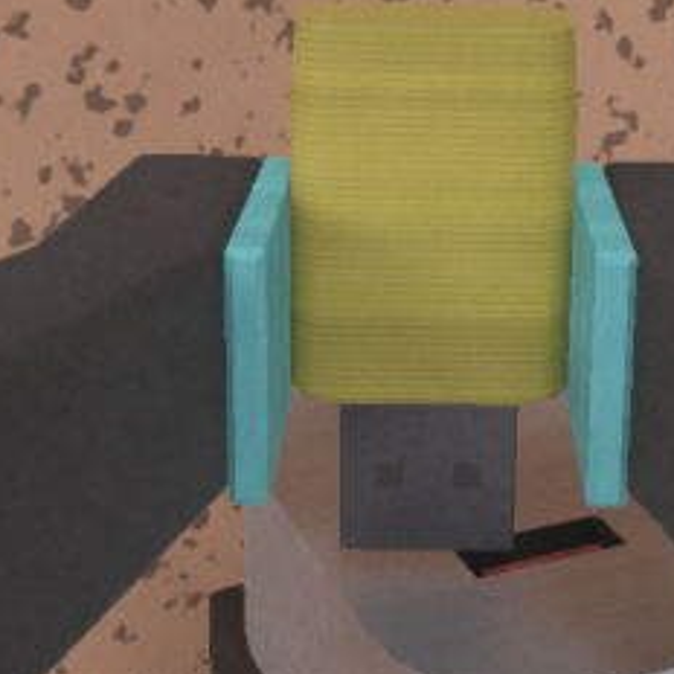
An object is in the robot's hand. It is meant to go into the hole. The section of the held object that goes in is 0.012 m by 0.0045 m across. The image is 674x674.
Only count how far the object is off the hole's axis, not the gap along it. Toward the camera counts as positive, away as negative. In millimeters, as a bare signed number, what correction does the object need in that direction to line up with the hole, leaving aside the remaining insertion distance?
-3.4
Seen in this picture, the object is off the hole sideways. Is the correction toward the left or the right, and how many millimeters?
Toward the right, 8.1 mm
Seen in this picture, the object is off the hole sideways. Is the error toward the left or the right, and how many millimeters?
Toward the left, 8.1 mm
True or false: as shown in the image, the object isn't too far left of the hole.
False
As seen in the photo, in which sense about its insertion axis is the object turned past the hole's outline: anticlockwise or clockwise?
clockwise
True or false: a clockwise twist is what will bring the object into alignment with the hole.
False
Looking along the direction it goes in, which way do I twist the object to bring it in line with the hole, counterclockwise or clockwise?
Twist it 24° counterclockwise.
